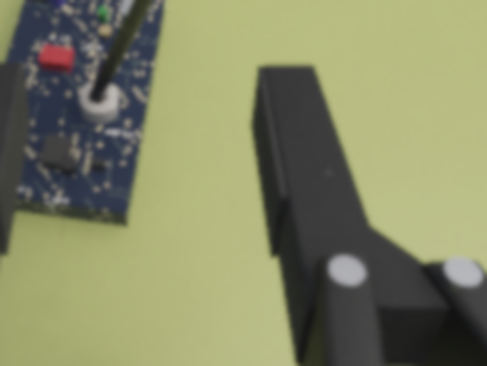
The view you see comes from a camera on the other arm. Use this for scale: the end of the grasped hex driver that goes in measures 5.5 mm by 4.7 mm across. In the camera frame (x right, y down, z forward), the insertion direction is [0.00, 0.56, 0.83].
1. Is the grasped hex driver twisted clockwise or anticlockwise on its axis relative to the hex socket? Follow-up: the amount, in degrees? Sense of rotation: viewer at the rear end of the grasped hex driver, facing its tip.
Hard to tell from this view: probably between 23° clockwise and 23° anticlockwise. I'd look again from closer, or from another side.
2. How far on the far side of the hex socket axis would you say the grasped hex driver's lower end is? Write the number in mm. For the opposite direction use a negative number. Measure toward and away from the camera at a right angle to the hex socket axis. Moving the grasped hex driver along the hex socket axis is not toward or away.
-1.5
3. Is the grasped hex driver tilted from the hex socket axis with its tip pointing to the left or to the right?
Left
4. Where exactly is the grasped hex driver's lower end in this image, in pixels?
(94, 98)
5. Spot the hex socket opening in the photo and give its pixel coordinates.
(98, 96)
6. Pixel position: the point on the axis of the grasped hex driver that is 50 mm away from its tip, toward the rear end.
(138, 9)
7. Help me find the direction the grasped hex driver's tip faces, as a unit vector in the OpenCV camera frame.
[-0.30, 0.53, 0.79]
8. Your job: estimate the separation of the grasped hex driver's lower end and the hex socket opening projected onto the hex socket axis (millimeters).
0.8 mm
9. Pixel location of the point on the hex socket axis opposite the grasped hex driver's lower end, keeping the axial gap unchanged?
(98, 94)
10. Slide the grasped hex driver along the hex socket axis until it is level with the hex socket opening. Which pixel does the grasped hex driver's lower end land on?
(94, 100)
